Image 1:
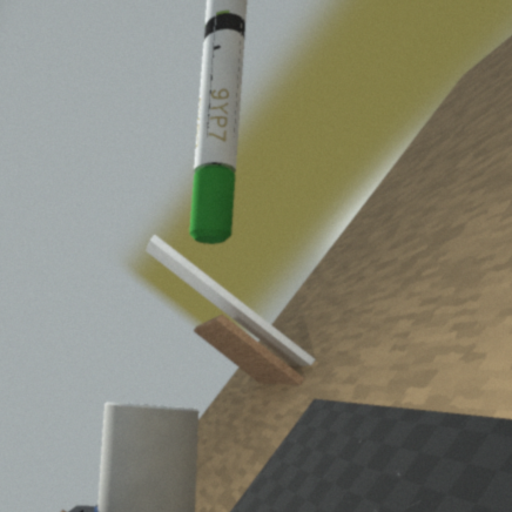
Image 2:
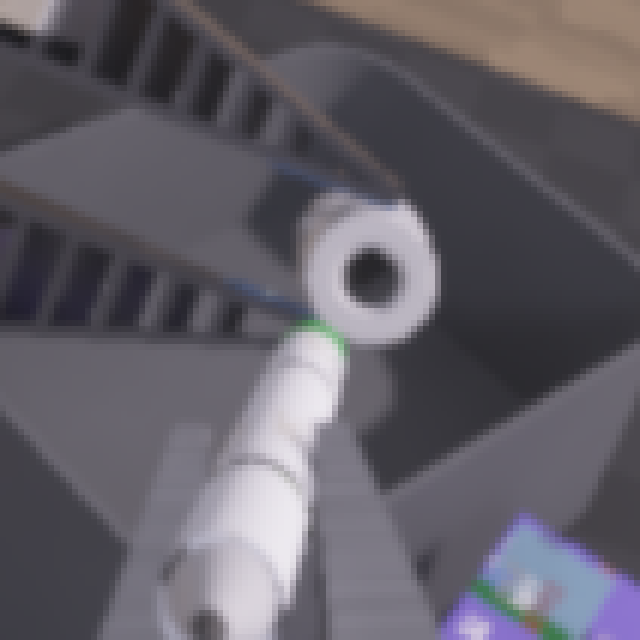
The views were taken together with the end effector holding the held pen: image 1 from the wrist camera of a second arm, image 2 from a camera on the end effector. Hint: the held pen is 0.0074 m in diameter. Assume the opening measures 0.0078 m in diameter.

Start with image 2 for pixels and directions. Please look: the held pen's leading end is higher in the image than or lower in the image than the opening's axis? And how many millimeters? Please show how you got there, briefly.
Leading end at (312, 352), opening at (370, 278)
Gap along the axis ≈ 29.9 mm
Pushed straight in, it lands at (311, 326)
Its miss has a component of 47.6 px toward the bottom of the picture
Scale that way ≈ 7.92 px/mm
Offset = 47.6 / 7.92 = 6.0 mm
=> lower, 6.0 mm
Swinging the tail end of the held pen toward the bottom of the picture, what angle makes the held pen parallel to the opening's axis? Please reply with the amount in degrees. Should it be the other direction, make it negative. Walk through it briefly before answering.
Leading end at (312, 352)
50 mm back along its center line: (288, 417)
If it were straight, that would be at (316, 414)
The difference has a component of 3.6 px toward the bottom of the picture
At about 11.33 px/mm, that's 3.6 / 11.33 = 0.3 mm
Its tail end leans asin(0.3 / 50) = 0° that way
=> 0
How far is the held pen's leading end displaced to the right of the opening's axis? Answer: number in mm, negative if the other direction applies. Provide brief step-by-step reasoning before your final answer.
Leading end at (312, 352), opening at (370, 278)
Gap along the axis ≈ 29.9 mm
Pushed straight in, it lands at (311, 326)
Its miss has a component of 60.1 px to the left
Scale that way ≈ 7.77 px/mm
Offset = 60.1 / 7.77 = 7.7 mm
=> -7.7
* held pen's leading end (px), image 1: (209, 239)
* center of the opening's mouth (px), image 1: (151, 405)
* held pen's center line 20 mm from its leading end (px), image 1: (217, 133)
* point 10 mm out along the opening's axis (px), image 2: (373, 285)
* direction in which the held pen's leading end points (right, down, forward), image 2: [0.07, 0.12, 0.99]
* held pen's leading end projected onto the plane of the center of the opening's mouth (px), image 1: (203, 409)
